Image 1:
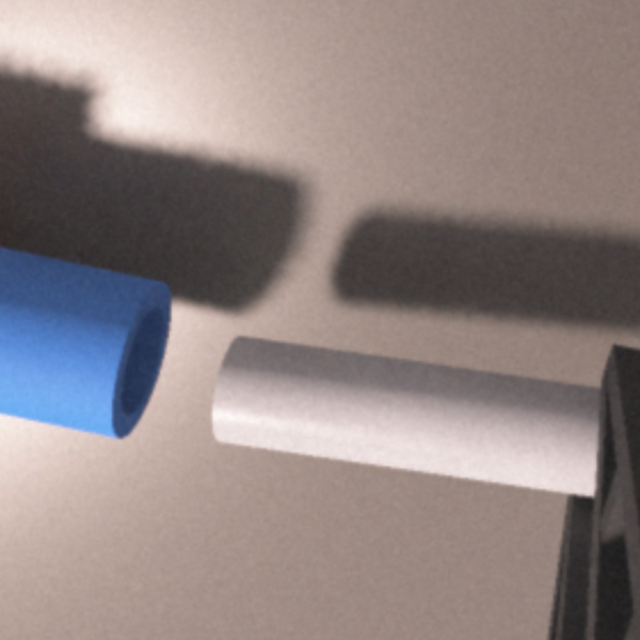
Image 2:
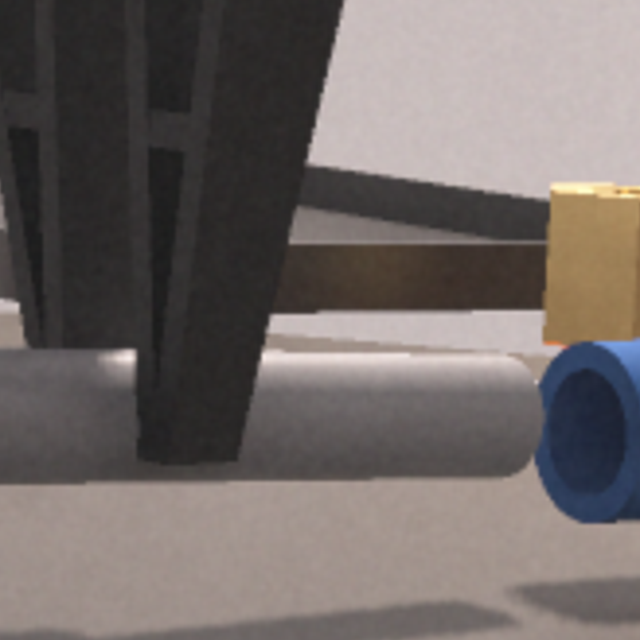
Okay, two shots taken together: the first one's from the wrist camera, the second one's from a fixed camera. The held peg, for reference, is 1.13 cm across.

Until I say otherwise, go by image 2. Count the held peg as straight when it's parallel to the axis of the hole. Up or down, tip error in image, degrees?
Down 1.6°

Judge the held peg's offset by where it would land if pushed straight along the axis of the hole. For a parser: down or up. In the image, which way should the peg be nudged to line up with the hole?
down

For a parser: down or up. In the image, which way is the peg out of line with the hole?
up

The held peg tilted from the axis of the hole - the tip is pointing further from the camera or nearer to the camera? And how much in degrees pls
further, 6.5 degrees

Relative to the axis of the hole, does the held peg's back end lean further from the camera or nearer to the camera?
nearer

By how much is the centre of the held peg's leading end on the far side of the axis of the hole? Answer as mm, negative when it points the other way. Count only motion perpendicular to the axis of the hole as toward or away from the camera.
0
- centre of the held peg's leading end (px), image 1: [231, 388]
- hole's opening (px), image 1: [143, 359]
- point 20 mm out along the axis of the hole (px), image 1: [326, 398]
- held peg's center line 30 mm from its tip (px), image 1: [508, 428]
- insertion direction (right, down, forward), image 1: [-0.97, -0.22, -0.06]
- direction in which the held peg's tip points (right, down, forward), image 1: [-0.99, -0.14, 0.03]
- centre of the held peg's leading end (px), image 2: [501, 416]
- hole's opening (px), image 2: [586, 432]
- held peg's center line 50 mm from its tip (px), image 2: [60, 416]
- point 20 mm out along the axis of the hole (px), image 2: [411, 440]
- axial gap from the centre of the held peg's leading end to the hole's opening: 10 mm
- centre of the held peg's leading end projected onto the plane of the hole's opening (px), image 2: [588, 413]
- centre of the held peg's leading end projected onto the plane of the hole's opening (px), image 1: [137, 368]
